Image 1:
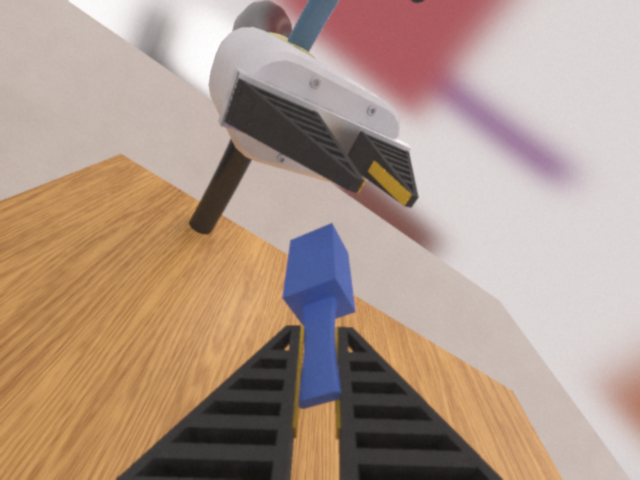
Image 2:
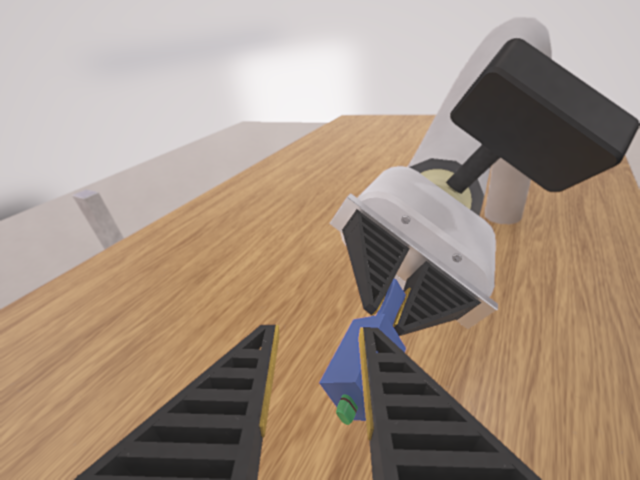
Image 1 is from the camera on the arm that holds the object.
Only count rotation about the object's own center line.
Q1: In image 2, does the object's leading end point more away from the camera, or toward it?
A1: toward
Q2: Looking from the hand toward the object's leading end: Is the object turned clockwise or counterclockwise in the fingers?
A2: counterclockwise
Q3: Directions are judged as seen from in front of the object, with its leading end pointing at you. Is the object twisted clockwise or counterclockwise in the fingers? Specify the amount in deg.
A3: 27° clockwise
